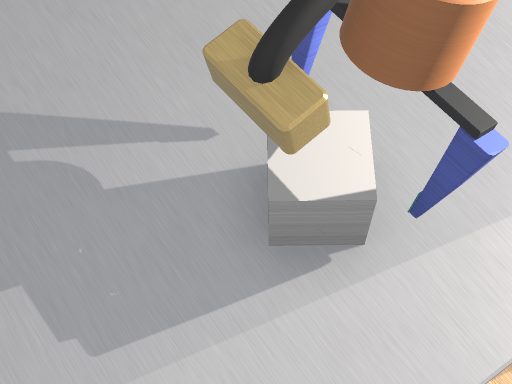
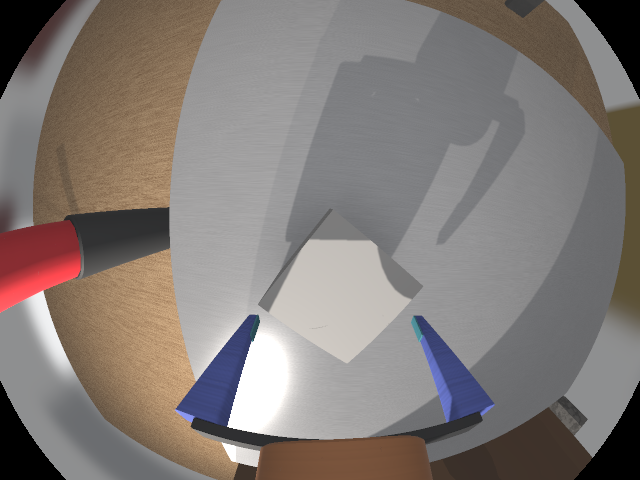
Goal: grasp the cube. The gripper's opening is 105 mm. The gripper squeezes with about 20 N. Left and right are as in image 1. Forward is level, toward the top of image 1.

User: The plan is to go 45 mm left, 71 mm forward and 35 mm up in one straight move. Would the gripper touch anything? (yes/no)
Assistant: yes
